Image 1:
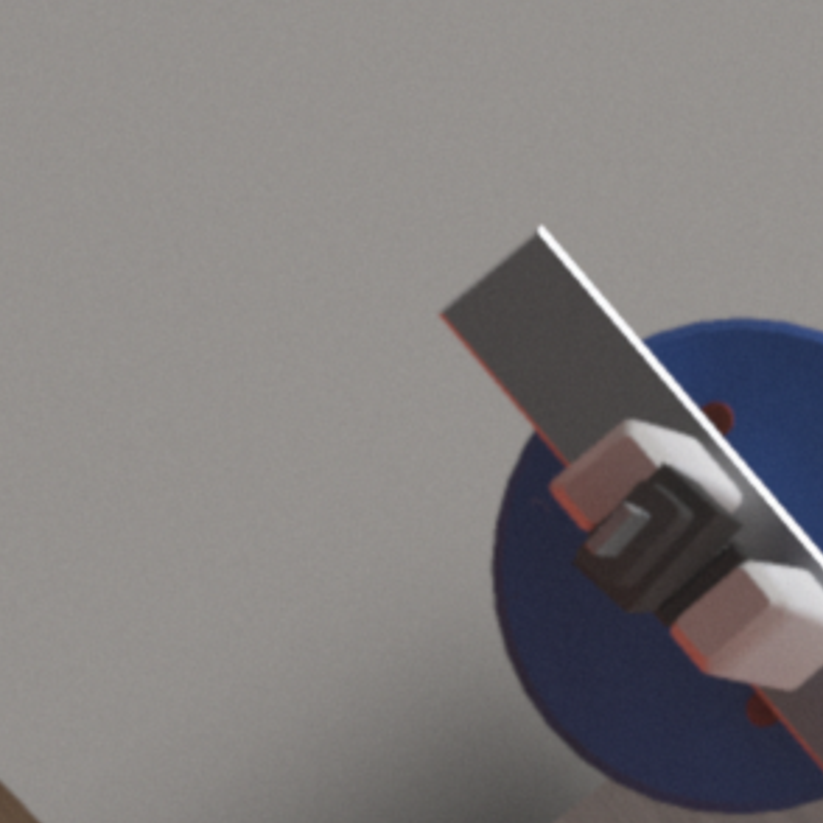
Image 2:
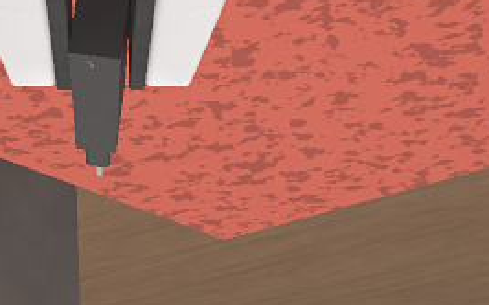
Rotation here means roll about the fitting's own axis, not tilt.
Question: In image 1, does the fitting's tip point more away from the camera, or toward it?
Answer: Toward
